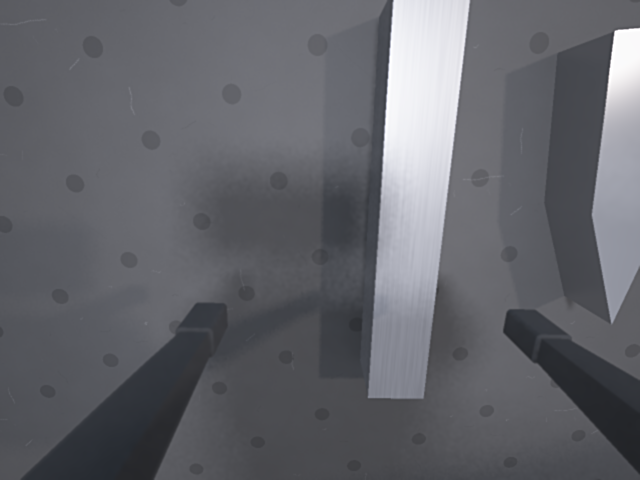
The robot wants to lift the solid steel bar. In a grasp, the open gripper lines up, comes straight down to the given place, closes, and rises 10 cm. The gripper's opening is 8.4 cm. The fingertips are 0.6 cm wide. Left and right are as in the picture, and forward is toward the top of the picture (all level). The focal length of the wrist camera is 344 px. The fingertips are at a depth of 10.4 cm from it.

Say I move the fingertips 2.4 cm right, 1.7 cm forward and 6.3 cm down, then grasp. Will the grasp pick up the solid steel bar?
Yes.
